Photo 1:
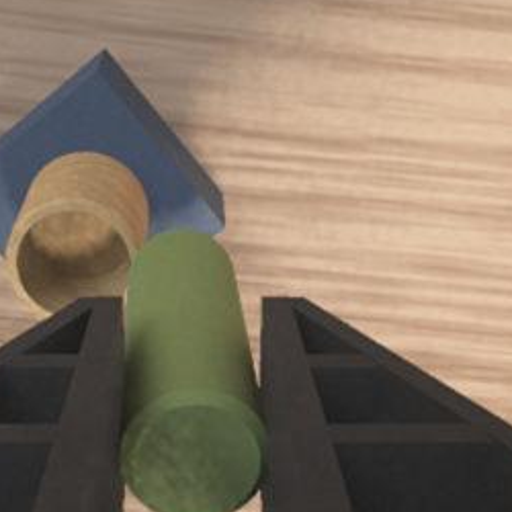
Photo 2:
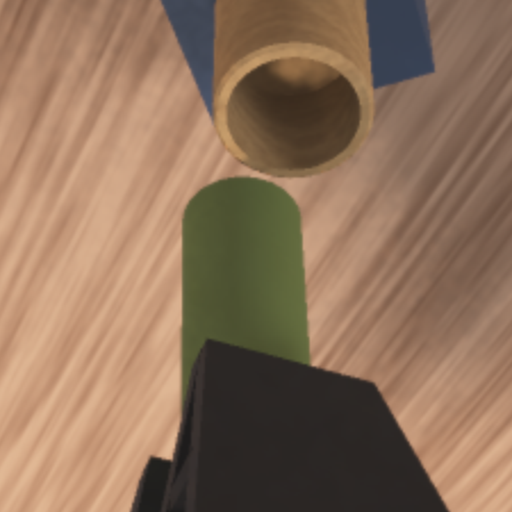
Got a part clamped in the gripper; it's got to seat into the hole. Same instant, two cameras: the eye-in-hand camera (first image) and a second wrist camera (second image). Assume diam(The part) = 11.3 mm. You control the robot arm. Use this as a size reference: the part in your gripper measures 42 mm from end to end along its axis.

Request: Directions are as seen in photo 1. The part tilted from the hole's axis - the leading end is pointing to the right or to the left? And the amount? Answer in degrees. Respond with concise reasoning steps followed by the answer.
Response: Leading end at [181, 278]
30 mm back along its center line: [190, 397]
If it were straight, that would be at [178, 409]
The difference has a component of 10.2 px to the right
At about 12.0 px/mm, that's 10.2 / 12.0 = 0.8 mm
Its back end leans asin(0.8 / 30) = 2° that way, so its leading end points to the left
Final answer: Left, 2°
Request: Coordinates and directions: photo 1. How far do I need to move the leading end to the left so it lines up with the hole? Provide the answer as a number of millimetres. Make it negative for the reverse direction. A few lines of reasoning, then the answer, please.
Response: Leading end at [181, 278], hole at [73, 266]
Gap along the axis ≈ 1.4 mm
Pushed straight in, it lands at [181, 273]
Its miss has a component of 107.7 px to the right
Scale that way ≈ 9.37 px/mm
Offset = 107.7 / 9.37 = 11.5 mm
Final answer: 11.5
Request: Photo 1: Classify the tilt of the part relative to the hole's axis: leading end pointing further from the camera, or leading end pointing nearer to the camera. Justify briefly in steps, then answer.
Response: If it were straight, the part would be seen about 21° from end-on
It's seen about 19° from end-on
Its back end leans 21 - 19 = 2° nearer to the camera, so its leading end points further from the camera
Final answer: Further
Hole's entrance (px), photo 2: [293, 115]
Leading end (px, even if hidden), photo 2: [241, 216]
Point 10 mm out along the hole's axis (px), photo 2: [295, 184]
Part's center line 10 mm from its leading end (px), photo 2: [243, 290]
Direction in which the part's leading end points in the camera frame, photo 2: [-0.02, -0.78, 0.63]
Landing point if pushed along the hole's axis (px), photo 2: [241, 206]
